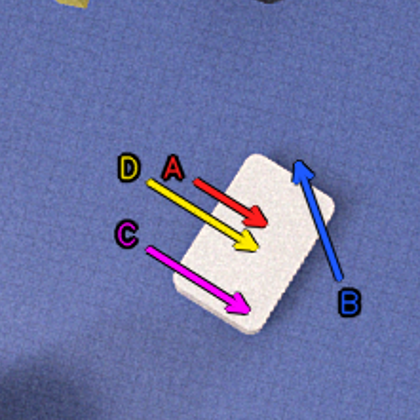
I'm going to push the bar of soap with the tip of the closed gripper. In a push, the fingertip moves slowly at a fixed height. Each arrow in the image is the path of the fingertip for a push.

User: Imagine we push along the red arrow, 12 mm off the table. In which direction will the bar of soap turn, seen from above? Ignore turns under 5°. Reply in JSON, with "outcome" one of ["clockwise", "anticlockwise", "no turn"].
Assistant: {"outcome": "clockwise"}
